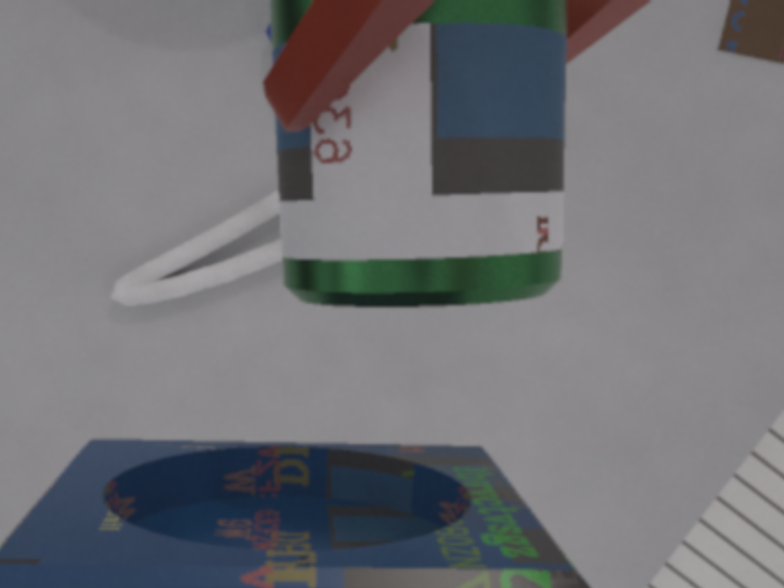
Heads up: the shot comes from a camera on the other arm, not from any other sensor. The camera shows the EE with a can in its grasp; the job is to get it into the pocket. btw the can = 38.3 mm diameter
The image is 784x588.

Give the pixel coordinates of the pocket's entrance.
[289, 489]

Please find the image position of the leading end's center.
[421, 295]

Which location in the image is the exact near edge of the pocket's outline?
[273, 550]

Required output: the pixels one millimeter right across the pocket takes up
7.8

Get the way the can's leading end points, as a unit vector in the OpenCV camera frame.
[0.03, 0.97, 0.26]

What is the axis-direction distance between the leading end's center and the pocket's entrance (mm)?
23.7

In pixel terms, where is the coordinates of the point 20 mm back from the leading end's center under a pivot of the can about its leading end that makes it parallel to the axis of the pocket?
[429, 144]

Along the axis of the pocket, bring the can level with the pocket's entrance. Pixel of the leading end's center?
[413, 460]

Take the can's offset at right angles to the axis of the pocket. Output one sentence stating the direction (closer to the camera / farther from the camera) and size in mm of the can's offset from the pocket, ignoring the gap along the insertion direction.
The can is 17.5 mm farther from the camera.

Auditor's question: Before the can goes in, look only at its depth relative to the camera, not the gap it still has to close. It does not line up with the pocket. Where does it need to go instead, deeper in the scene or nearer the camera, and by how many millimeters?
Nearer the camera, 17.5 mm

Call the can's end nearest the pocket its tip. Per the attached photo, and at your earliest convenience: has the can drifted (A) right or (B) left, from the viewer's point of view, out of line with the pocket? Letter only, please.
A

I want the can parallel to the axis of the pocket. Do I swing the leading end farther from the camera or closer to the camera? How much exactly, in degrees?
0.3° farther

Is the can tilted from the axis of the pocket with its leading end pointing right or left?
Right

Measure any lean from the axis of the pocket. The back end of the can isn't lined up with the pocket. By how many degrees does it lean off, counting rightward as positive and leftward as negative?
-3.8°
